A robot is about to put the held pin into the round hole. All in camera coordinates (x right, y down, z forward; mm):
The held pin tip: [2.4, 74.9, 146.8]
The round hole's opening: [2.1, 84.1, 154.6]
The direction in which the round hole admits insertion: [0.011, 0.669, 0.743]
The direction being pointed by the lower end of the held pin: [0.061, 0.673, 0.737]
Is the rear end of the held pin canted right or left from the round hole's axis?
left
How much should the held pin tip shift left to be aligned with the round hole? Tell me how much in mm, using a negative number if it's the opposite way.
0
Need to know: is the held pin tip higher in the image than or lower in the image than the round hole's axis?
higher
